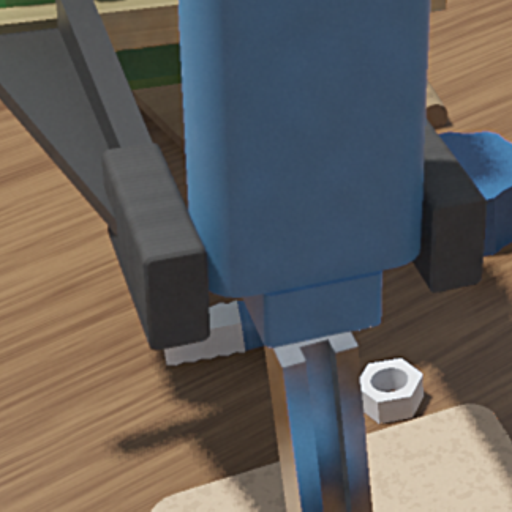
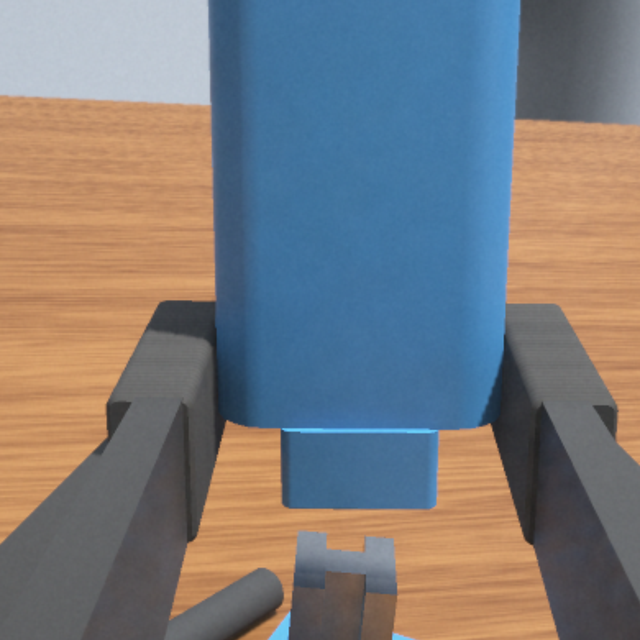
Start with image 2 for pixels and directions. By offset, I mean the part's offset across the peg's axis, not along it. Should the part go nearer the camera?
Yes

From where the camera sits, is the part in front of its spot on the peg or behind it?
behind

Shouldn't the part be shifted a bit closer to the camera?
Yes

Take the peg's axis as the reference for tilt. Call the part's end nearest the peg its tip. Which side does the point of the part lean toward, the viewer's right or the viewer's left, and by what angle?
The viewer's right, 5°
